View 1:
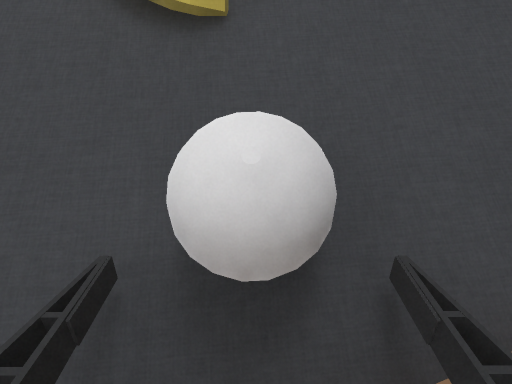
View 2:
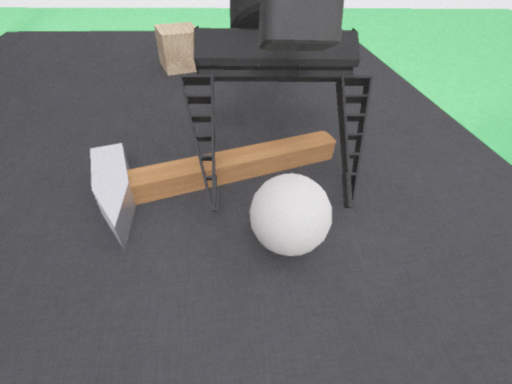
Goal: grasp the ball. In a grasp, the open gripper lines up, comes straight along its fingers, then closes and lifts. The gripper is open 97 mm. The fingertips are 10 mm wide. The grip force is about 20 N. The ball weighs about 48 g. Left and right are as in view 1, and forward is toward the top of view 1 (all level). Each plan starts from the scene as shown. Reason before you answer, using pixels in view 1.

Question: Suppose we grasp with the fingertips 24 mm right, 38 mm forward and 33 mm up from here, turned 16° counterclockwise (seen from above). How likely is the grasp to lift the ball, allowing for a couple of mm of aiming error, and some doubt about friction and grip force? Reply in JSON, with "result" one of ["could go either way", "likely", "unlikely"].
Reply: Open fingertips: (174, 159) and (478, 86)
Their height above the table: 44 mm
Way in: a finger hits the ball at (178, 184).
Answer: {"result": "unlikely"}

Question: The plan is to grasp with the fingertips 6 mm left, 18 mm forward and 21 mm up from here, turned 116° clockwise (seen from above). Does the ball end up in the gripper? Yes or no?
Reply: Open fingertips: (144, 356) and (293, 85)
Their height above the table: 32 mm
Way in: clear.
The fingers overlap it by 20 mm from their tips.
Width at the pads: 51 mm
Once gripped, the pads press on it about 15° from head-on.
Weight: about 48 g
Center of mass: (251, 196)
The pads can hold that.
Answer: Yes
